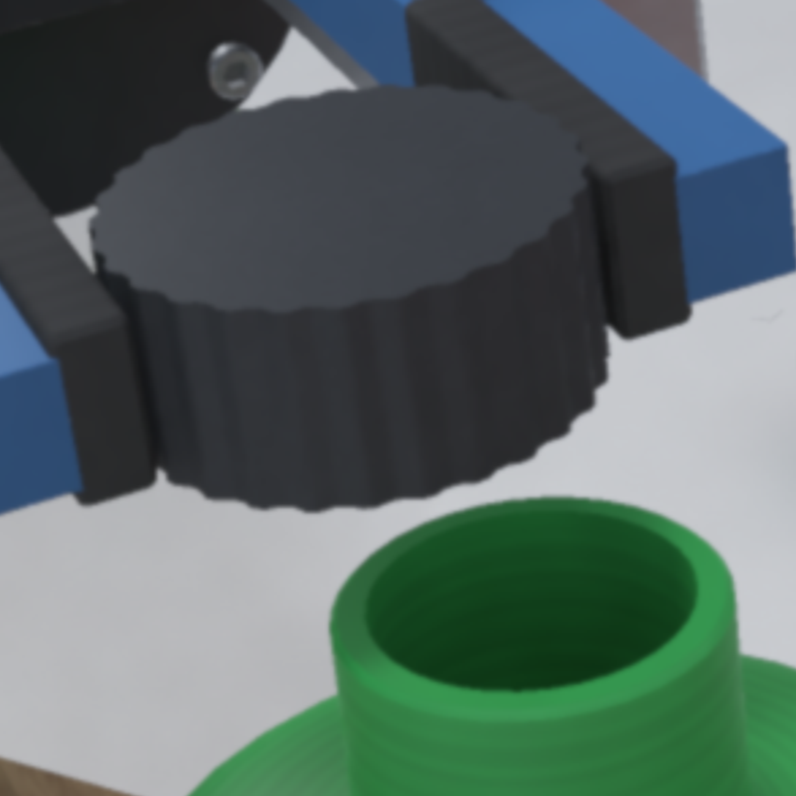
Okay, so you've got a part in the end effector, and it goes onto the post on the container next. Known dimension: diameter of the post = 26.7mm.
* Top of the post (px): (530, 597)
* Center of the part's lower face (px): (366, 382)
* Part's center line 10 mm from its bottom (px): (346, 248)
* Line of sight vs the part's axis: 61 degrees
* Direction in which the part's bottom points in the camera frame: [0.12, 0.90, 0.42]
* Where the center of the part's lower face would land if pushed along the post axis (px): (385, 540)
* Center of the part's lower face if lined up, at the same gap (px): (513, 434)
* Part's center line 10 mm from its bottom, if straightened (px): (349, 247)
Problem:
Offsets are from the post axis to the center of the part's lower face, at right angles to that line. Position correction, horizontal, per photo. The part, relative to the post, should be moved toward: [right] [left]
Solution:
Right
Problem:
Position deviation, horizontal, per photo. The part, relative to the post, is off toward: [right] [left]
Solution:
Left
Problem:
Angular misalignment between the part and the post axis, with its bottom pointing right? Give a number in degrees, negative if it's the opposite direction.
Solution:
1
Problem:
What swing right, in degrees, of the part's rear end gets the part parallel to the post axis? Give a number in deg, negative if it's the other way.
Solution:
1
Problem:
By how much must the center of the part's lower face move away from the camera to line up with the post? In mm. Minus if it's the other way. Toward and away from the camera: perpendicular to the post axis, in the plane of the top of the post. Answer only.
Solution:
-9.2
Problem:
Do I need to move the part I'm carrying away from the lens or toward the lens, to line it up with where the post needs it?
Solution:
I need to move it toward the lens.
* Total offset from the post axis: 12.9 mm
